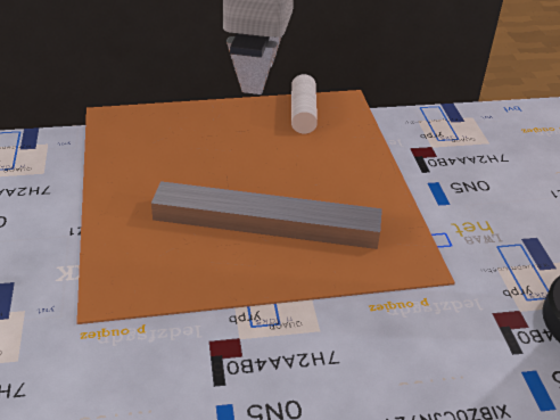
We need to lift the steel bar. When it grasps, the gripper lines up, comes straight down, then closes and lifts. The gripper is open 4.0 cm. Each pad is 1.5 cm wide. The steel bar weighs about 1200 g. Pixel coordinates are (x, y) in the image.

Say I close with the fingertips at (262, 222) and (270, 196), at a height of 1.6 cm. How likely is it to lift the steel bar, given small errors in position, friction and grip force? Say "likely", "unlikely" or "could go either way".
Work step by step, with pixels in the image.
Way in: clear.
The fingers overlap it by 0.5 cm from their tips.
Width at the pads: 3.3 cm
Once gripped, the pads press on it head-on.
Weight: about 1200 g
Center of mass: (266, 214), 0.0 cm horizontally from the middle of where it's gripped
The pads can hold that.
Answer: likely
